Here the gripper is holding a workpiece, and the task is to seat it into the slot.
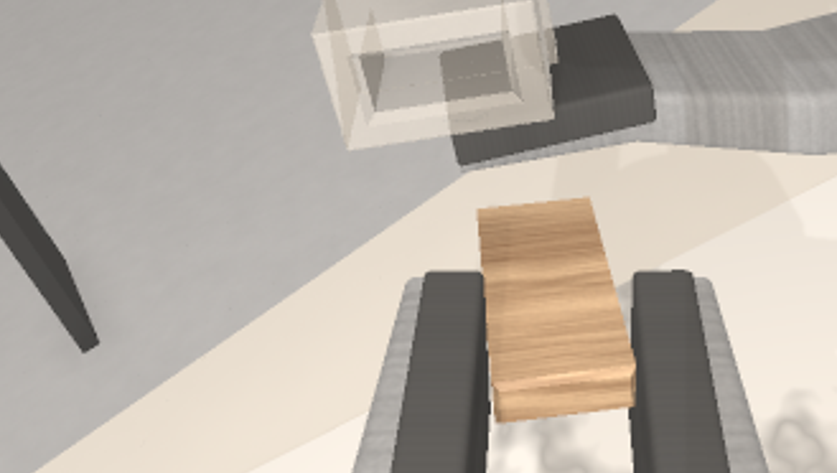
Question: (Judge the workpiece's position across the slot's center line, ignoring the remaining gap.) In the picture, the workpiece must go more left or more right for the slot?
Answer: More left

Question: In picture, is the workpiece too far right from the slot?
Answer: Yes

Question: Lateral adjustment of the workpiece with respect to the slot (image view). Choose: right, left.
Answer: Left

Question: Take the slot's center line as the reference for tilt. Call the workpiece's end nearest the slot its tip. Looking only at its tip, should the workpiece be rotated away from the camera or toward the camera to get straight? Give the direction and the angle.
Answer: Toward the camera, 5.9°

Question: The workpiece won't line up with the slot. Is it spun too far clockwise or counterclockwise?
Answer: It's spun 6.5° too far clockwise.

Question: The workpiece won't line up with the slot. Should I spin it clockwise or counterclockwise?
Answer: Spin it 6.5° counterclockwise.

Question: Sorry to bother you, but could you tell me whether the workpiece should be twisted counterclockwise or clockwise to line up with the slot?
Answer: Counterclockwise

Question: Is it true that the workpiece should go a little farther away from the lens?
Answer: No

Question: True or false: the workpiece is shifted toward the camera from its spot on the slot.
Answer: False

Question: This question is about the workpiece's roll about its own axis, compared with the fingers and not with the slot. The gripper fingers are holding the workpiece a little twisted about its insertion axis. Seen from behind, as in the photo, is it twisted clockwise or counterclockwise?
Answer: Counterclockwise

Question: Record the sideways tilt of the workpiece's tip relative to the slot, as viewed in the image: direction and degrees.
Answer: Left, 3.6°

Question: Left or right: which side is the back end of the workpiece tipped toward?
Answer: Right

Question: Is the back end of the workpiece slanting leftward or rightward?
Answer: It slants rightward.
